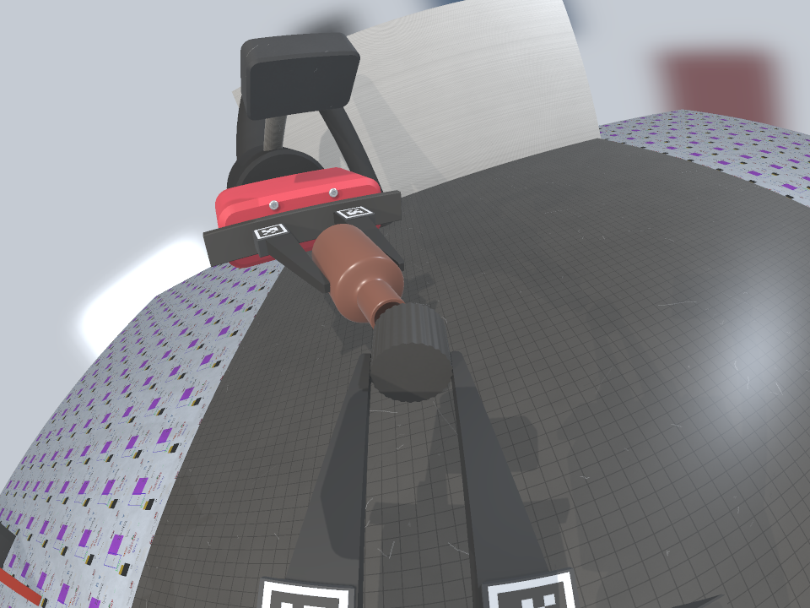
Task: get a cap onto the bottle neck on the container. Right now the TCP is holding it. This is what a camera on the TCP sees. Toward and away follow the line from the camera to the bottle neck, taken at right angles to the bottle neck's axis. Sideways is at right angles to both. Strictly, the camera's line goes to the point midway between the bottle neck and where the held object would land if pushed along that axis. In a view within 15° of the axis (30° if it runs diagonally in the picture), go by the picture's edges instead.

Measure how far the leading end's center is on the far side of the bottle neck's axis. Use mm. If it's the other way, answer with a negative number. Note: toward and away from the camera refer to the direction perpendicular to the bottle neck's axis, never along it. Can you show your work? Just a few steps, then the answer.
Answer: Leading end at (409, 333), bottle neck at (389, 316)
Gap along the axis ≈ 13.8 mm
Pushed straight on, it lands at (391, 309)
Its miss has a component of 4.9 px to the near side
Scale that way ≈ 2.5 px/mm
Offset = 4.9 / 2.5 = 2.0 mm
Answer: -2.0

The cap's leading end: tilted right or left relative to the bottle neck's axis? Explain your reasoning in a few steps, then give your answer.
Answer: Leading end at (409, 333)
10 mm back along its center line: (410, 356)
If it were straight, that would be at (425, 353)
The difference has a component of 13.8 px left
At about 3.83 px/mm, that's 13.8 / 3.83 = 3.6 mm
Its rear end leans asin(3.6 / 10) = 21° that way, so its leading end points right
Answer: Right
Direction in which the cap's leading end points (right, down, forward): [-0.01, -0.54, 0.84]
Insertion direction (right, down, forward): [-0.41, -0.47, 0.78]
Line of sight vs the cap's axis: 37 degrees
